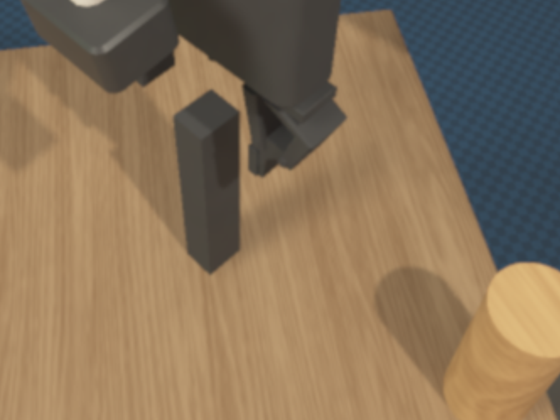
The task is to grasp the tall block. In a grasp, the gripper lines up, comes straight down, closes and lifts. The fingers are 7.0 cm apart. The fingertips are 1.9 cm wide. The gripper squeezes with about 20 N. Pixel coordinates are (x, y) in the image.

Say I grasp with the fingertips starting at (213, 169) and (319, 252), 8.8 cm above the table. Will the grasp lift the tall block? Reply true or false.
false
